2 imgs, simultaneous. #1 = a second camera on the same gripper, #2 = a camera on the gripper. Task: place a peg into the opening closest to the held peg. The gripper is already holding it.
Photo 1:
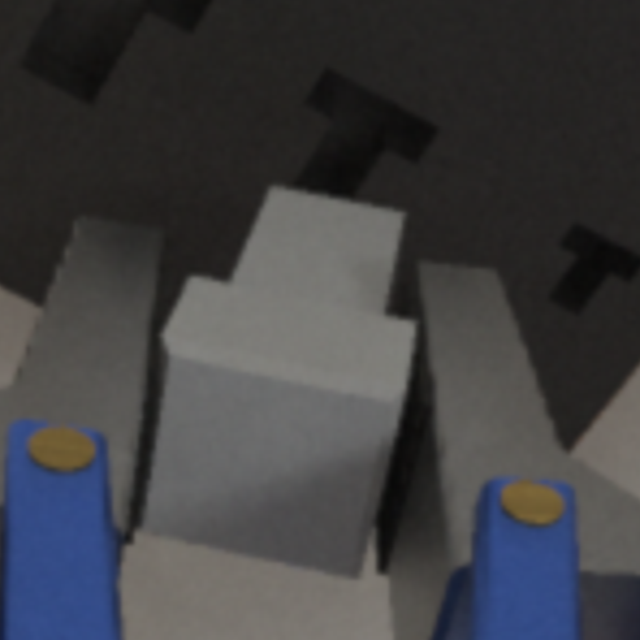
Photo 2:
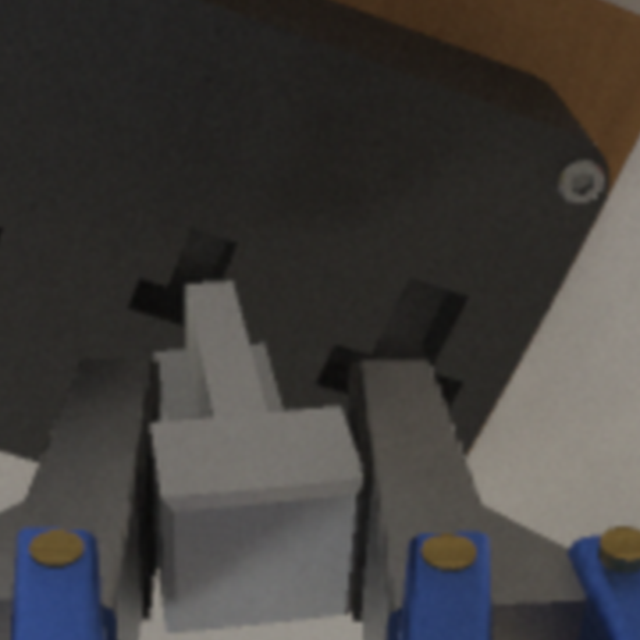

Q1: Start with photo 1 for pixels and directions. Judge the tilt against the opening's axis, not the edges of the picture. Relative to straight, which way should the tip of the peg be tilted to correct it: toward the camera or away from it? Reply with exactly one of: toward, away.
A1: toward

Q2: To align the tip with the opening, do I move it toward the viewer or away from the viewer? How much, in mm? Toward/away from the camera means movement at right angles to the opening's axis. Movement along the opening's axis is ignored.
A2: Toward, 4 mm

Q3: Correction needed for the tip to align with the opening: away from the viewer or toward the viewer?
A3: Toward

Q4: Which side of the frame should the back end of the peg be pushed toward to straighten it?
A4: Right

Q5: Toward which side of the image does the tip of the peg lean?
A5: Right

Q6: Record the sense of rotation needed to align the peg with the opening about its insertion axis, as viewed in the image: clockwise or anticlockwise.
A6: clockwise

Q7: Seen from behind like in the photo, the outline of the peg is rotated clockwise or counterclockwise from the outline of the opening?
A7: counterclockwise

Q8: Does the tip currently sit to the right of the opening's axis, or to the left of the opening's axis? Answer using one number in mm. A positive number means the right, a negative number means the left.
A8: -2

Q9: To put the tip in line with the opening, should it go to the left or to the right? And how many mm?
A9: Right, 2 mm
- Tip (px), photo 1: (326, 258)
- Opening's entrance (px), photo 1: (349, 149)
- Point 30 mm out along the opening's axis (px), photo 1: (346, 283)
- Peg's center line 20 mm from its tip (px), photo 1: (299, 348)
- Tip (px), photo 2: (209, 328)
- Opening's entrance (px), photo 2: (195, 281)
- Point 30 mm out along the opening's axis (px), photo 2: (197, 405)
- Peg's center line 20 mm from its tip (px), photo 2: (232, 431)
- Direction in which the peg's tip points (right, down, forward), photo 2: [-0.13, -0.39, 0.91]
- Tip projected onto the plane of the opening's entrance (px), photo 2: (207, 256)
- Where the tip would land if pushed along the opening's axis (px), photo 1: (330, 177)

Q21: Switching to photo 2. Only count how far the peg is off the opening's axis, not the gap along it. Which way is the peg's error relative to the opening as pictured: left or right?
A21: Right

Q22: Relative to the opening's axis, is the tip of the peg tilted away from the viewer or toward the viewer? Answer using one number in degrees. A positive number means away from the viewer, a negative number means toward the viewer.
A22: -4

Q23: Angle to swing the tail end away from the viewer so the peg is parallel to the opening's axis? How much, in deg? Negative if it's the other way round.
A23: -4

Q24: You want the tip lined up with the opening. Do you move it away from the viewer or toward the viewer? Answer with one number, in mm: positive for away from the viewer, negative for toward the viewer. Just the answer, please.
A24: 4

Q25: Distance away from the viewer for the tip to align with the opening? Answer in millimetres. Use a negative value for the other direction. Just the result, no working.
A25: 4
